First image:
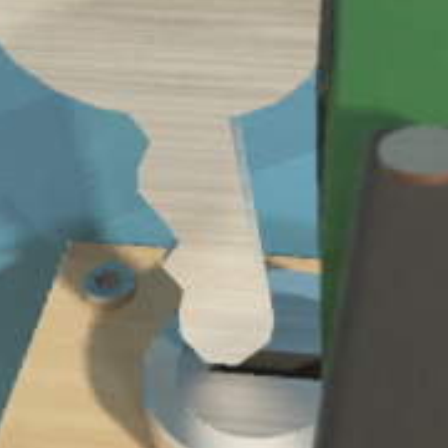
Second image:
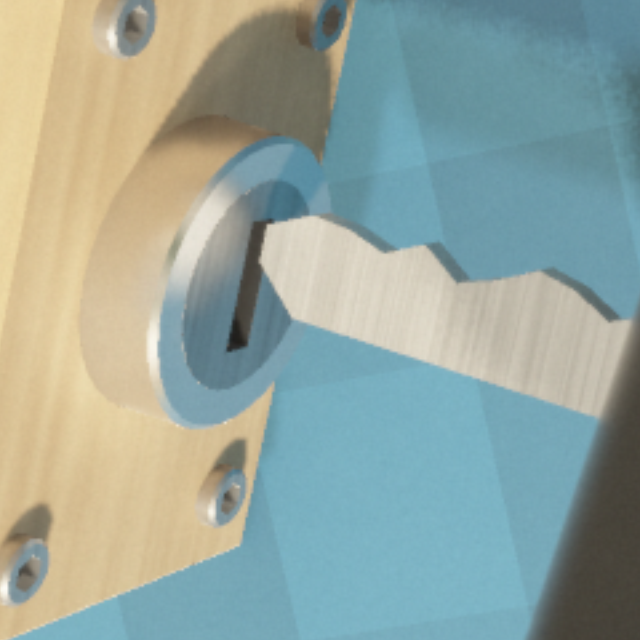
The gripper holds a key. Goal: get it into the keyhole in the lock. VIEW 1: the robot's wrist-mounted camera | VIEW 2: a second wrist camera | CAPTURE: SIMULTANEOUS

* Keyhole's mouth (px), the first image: (267, 363)
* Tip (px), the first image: (224, 353)
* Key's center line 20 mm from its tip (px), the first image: (188, 172)
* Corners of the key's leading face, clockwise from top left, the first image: (211, 342), (242, 344), (237, 364), (205, 362)
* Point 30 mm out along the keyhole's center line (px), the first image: (216, 82)
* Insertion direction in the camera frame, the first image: [0.09, 0.81, 0.59]
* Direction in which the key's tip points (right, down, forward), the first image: [0.09, 0.81, 0.59]
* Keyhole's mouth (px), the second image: (249, 285)
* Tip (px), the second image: (271, 241)
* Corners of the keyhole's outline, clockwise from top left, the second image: (252, 221), (273, 218), (246, 346), (224, 352)
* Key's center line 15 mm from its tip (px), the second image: (480, 308)
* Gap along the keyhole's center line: 1.0 mm
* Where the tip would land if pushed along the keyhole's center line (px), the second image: (257, 237)
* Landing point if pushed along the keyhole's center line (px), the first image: (225, 362)
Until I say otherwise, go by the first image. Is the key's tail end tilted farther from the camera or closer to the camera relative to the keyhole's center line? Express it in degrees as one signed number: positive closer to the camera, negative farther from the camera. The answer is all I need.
0
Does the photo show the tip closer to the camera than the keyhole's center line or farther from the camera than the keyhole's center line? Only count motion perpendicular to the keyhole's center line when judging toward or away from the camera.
Farther
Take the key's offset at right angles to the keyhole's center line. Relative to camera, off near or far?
Far
